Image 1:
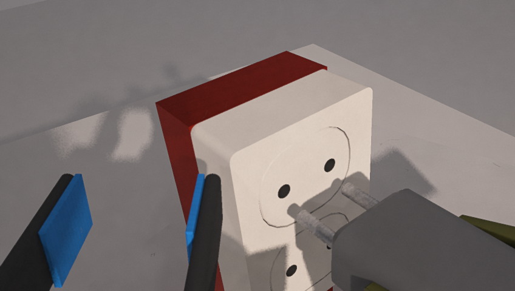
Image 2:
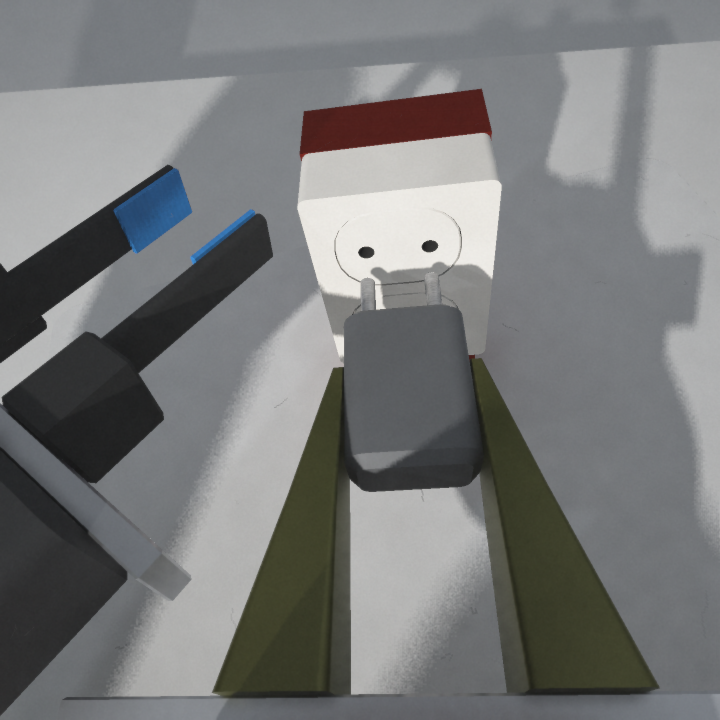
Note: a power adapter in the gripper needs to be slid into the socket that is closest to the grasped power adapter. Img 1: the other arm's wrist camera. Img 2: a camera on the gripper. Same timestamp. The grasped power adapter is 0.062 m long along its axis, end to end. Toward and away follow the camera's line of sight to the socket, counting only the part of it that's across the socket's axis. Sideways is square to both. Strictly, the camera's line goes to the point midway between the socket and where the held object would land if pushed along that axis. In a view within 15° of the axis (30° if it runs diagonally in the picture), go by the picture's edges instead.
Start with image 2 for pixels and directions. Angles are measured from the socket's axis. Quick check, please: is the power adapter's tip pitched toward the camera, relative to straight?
Yes

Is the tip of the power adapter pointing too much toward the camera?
Yes

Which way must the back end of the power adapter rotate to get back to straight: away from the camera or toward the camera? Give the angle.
Toward the camera, 2°

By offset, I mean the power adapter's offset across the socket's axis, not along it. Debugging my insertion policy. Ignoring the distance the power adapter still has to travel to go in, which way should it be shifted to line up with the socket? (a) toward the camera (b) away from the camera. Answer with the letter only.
a
